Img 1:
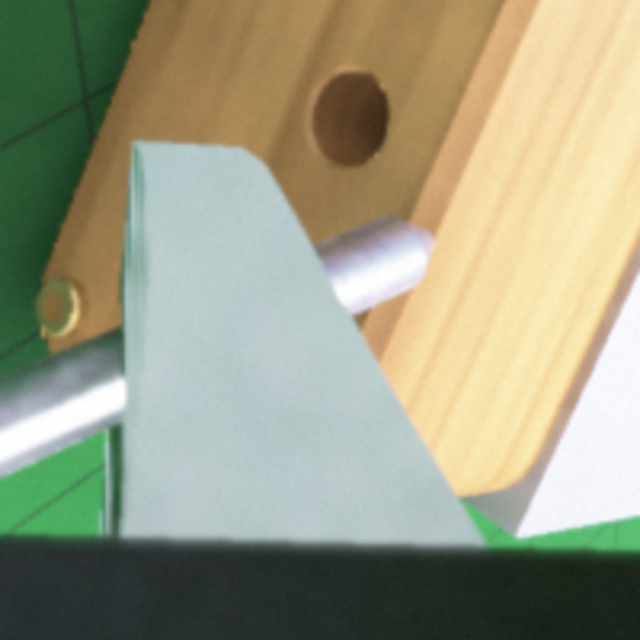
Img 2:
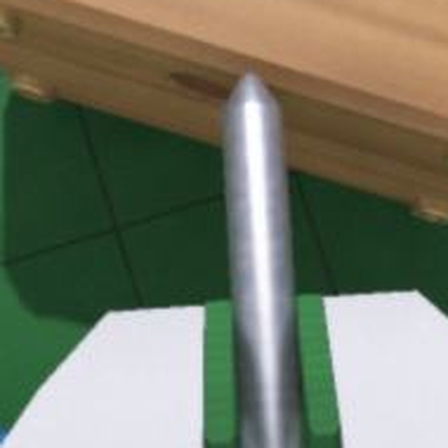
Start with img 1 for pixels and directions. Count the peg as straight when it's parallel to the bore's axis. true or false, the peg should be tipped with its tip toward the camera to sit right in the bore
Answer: false

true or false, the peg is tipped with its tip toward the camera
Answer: true

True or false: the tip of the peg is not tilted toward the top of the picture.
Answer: False

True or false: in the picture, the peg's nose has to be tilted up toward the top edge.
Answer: False

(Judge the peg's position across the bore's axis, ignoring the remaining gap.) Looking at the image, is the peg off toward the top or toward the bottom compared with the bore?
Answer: It's off toward the bottom of the image.

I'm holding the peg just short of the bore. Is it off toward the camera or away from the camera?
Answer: It's off toward the camera.

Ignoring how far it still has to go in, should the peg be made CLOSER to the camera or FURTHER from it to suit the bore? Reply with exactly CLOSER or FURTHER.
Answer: FURTHER
